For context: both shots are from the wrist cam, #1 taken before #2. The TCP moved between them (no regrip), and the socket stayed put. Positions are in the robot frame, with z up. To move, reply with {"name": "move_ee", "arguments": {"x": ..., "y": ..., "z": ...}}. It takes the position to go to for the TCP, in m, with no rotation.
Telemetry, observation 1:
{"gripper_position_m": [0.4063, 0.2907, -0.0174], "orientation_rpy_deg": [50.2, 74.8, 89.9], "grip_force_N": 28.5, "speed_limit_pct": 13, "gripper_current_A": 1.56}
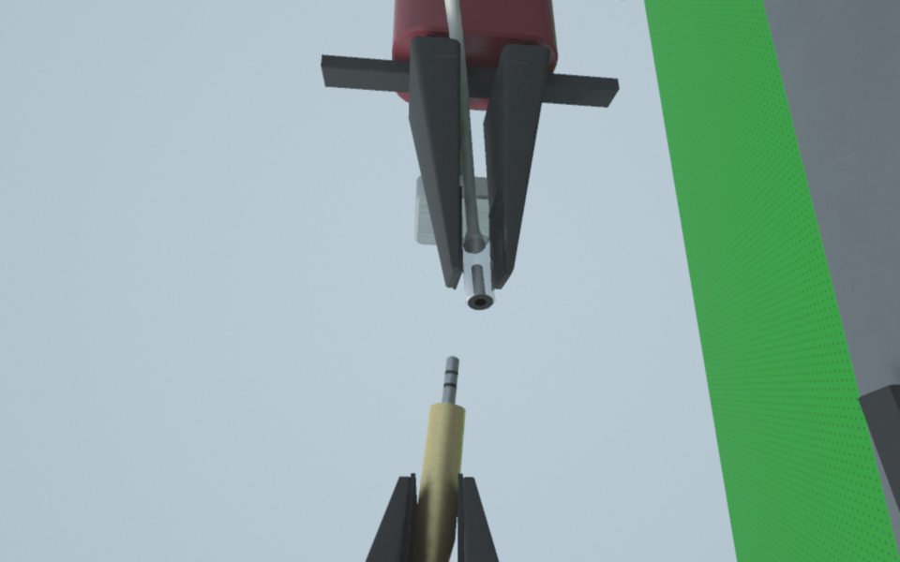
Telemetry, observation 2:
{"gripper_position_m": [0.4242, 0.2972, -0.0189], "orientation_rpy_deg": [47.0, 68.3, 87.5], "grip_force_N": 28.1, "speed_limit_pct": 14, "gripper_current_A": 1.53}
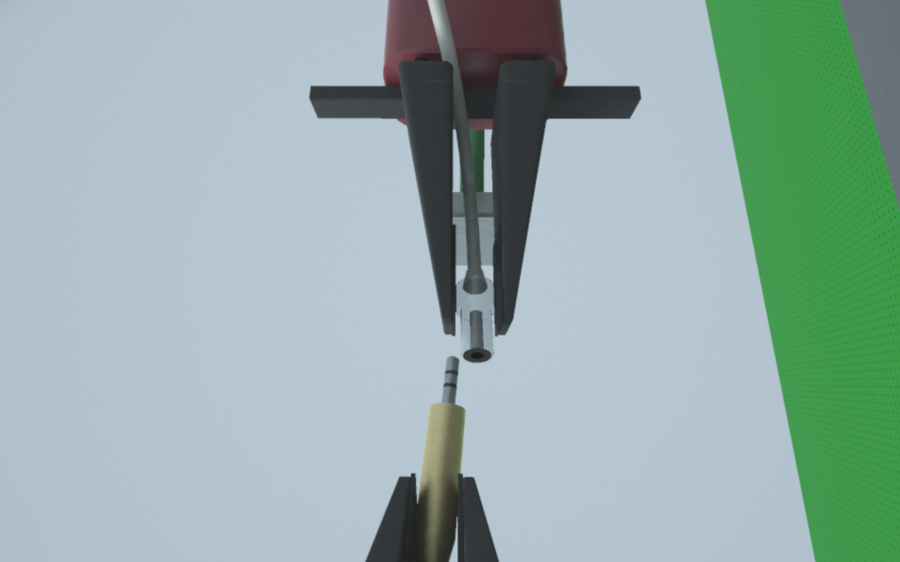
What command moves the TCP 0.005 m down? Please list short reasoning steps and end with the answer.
Now at [0.4242, 0.2972, -0.0189]
Move by [0.0000, 0.0000, -0.0050]
x: 0.4242 + 0.0000 = 0.4242
y: 0.2972 + 0.0000 = 0.2972
z: -0.0189 - 0.0050 = -0.0239
Final answer: {"name": "move_ee", "arguments": {"x": 0.4242, "y": 0.2972, "z": -0.0239}}
